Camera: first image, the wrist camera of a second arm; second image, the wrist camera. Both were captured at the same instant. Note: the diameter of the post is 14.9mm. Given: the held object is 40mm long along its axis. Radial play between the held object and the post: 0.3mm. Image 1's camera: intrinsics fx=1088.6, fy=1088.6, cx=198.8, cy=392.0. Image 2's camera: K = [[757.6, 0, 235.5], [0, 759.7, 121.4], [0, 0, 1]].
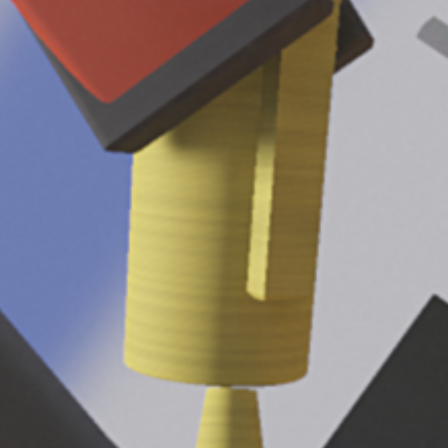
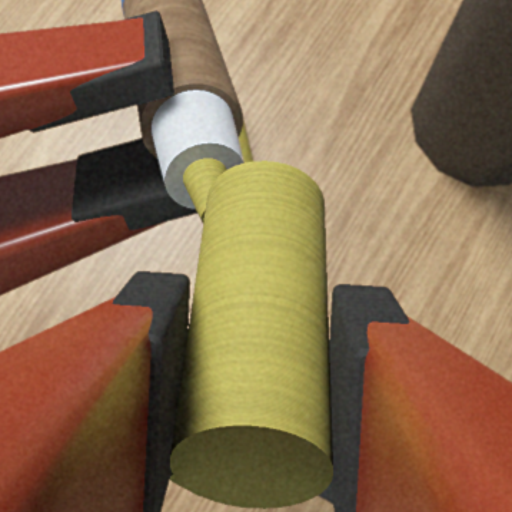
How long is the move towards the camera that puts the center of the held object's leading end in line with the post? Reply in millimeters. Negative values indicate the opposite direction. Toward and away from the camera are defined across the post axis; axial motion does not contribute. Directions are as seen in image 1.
7.8
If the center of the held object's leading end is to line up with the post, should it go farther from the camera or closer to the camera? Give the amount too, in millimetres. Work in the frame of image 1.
7.8 mm closer
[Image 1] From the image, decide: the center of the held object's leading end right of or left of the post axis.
Left
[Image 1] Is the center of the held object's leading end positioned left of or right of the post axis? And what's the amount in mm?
1.5 mm left
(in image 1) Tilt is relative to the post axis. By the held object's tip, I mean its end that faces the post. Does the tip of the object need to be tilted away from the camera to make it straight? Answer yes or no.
no
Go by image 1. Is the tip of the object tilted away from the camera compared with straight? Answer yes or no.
yes
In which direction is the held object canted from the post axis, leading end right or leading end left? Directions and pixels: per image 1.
Left
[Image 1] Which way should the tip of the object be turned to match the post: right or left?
Right
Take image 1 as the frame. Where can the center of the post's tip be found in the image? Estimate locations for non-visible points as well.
x=231, y=389
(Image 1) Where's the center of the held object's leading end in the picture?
x=215, y=367
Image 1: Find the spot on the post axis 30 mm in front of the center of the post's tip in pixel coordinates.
x=243, y=54
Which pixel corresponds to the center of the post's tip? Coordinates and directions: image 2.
x=215, y=217
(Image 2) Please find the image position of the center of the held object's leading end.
x=265, y=204
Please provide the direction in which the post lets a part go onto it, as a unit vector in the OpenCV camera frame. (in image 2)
[-0.18, -0.53, 0.83]
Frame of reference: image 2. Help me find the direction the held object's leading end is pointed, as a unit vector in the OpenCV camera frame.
[0.07, -0.62, 0.78]
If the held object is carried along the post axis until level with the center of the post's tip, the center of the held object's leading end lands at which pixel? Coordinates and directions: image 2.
x=262, y=194
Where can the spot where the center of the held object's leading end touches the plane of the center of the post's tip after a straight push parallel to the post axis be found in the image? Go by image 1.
x=214, y=393
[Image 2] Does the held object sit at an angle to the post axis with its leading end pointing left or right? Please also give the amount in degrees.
15 degrees right
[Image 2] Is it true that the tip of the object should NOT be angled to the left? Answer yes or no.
no
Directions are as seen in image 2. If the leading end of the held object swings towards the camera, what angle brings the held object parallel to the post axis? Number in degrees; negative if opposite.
-2
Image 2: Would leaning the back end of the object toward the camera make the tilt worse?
No
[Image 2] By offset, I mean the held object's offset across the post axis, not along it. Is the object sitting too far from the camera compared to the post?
No
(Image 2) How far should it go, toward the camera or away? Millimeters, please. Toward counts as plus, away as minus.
-1.6 mm
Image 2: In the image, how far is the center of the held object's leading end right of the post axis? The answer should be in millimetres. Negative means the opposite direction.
7.8
